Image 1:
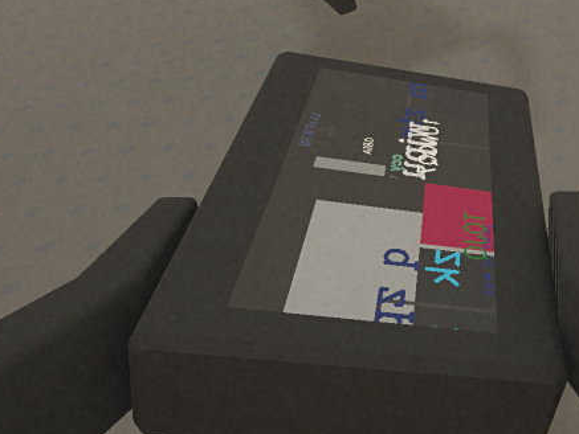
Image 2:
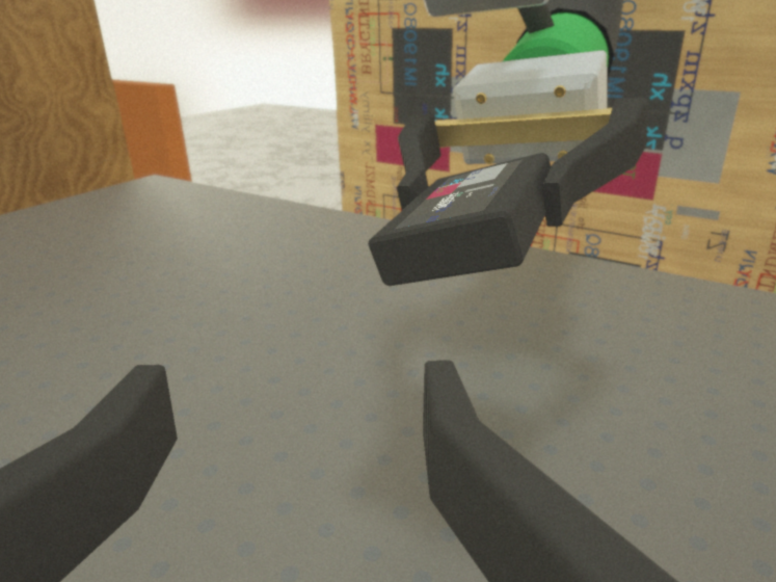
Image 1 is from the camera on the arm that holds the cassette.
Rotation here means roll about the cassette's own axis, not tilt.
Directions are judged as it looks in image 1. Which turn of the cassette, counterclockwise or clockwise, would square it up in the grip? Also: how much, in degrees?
counterclockwise, 11 deg
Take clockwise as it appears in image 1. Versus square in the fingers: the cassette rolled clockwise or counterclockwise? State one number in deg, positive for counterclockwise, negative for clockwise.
-11
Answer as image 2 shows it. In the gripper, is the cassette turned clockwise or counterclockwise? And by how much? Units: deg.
counterclockwise, 11 deg
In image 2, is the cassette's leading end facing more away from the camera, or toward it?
toward
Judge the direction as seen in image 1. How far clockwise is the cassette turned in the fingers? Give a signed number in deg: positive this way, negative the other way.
+11
